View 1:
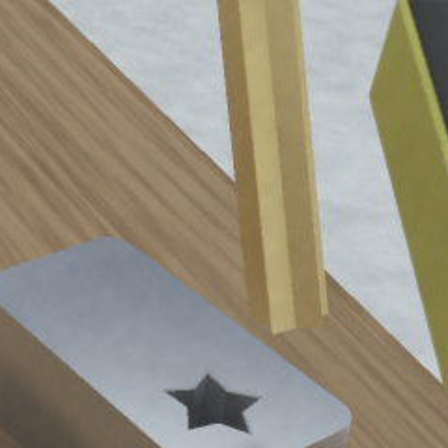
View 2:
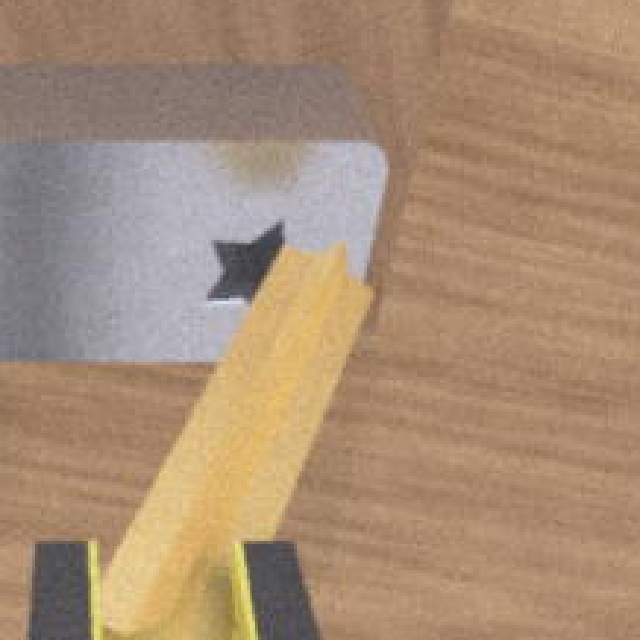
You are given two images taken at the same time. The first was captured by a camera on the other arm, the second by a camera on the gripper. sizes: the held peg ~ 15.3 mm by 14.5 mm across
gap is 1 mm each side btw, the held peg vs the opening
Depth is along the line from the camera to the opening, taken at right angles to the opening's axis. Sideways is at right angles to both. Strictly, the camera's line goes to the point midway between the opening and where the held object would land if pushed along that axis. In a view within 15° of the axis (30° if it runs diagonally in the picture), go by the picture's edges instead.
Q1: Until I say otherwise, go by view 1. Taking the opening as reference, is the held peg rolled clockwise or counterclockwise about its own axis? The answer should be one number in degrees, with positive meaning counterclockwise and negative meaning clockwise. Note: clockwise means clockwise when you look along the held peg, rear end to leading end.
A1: 0
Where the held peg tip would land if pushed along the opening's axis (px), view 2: (301, 216)
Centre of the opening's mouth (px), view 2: (256, 273)
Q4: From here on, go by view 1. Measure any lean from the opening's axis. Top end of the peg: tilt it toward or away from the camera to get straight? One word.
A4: toward
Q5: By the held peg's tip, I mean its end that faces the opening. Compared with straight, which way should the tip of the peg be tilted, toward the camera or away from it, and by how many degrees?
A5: Away from the camera, 15°
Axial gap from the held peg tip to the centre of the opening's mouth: 20.0 mm
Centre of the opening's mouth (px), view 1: (214, 403)
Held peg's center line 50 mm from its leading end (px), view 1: (266, 64)
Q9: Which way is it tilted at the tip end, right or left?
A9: right
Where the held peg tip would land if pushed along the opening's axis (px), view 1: (273, 403)
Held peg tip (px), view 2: (321, 281)
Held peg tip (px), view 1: (291, 321)
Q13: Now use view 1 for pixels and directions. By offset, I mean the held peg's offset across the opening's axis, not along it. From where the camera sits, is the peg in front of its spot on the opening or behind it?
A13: behind
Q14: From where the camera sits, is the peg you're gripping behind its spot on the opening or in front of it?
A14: Behind
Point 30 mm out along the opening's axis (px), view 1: (238, 277)
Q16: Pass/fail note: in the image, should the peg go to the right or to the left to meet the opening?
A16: To the left
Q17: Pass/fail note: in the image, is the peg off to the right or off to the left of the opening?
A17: Off to the right
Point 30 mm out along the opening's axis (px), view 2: (280, 377)
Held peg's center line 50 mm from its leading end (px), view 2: (230, 471)
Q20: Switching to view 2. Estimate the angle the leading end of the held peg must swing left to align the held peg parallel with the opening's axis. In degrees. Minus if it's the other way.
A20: 20
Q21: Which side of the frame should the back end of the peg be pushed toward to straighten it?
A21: Right
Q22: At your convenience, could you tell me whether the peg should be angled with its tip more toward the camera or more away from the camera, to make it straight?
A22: Toward
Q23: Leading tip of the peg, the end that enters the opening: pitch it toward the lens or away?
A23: Toward the lens
